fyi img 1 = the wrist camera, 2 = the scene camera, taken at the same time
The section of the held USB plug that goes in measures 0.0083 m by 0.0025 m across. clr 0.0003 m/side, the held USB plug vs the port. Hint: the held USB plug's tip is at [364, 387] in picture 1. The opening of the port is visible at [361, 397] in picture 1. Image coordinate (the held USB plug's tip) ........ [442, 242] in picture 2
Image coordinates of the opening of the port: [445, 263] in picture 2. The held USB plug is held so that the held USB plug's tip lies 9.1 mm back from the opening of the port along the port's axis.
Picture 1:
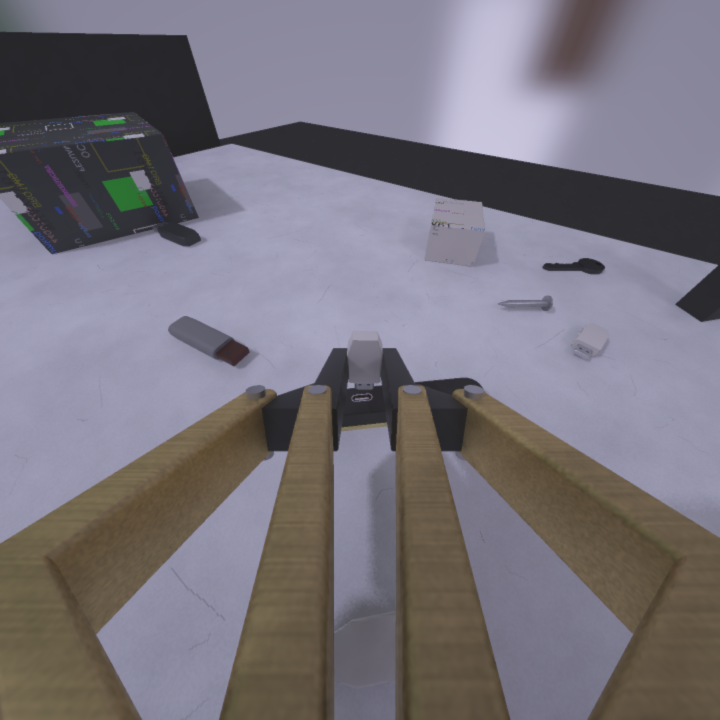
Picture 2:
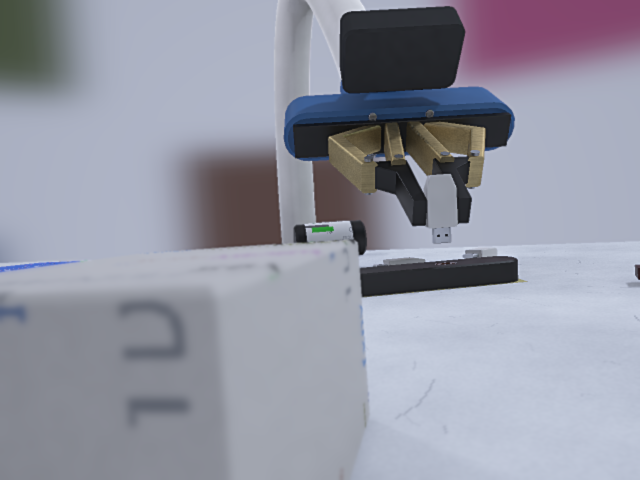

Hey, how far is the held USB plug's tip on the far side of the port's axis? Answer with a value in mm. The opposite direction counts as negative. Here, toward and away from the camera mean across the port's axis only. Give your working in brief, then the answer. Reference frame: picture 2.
Picture 2: leading end at [442, 242], port at [445, 263]
Picture 1: leading end at [364, 387], port at [361, 397]
Let g be the gap along the axis, d the offset away from picture 2's camera, and s the offset to the right in picture 2
s ≈ -1.3 mm
In picture 2 it looks 9.1 mm out along the axis: 0.98 g + 0.17 d = 9.1
In picture 1 it looks 4.4 mm out along the axis: 0.6 g - 0.77 d + 0.21 s = 4.4
Solving: g = 9.1 mm, d = 1.0 mm
Answer: 1.0

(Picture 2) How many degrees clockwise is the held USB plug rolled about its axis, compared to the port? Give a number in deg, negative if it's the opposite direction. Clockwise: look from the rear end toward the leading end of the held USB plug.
7

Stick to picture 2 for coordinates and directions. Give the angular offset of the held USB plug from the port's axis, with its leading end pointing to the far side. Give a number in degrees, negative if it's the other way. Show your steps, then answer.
If it were straight, the held USB plug would be seen about 82° from end-on
It's seen about 83° from end-on
Its rear end leans 83 - 82 = 1° to the far side, so its leading end points to the near side
Answer: -1
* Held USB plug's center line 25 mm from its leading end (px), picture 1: [365, 345]
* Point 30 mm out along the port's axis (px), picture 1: [361, 350]
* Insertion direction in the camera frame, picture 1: [0.00, 0.71, 0.70]
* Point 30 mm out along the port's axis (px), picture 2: [443, 195]
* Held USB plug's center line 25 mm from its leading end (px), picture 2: [439, 185]
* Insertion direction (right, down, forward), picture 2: [0.06, 0.99, 0.12]
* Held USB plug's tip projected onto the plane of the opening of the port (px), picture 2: [442, 263]
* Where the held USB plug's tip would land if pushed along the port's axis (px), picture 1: [364, 399]
